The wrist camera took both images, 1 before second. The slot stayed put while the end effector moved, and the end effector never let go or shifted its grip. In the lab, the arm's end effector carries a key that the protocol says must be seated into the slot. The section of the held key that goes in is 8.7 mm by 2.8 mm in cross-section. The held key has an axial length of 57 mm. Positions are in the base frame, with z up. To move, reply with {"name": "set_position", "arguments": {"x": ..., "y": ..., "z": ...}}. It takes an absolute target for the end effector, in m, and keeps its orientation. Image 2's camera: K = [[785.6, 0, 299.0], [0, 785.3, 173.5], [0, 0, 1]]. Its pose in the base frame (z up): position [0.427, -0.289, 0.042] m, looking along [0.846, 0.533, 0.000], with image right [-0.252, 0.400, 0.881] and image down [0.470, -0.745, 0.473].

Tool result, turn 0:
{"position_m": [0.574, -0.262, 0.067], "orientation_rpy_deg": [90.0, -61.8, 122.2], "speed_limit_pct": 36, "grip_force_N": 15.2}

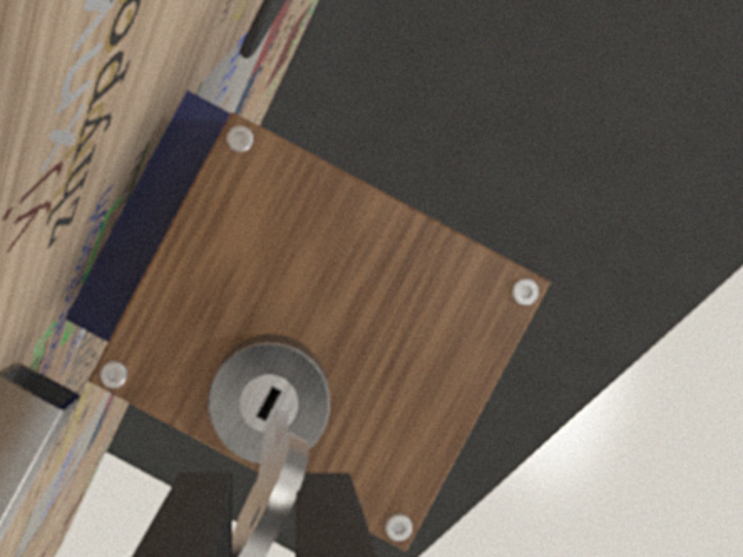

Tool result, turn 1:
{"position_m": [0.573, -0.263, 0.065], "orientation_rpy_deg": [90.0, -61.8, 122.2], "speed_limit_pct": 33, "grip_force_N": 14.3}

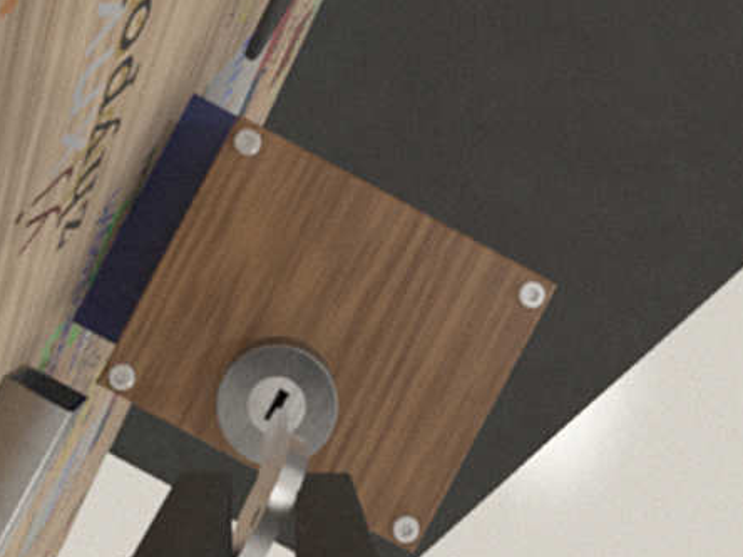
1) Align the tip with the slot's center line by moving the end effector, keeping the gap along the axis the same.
{"name": "set_position", "arguments": {"x": 0.573, "y": -0.263, "z": 0.065}}

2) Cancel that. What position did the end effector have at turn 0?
[0.574, -0.262, 0.067]
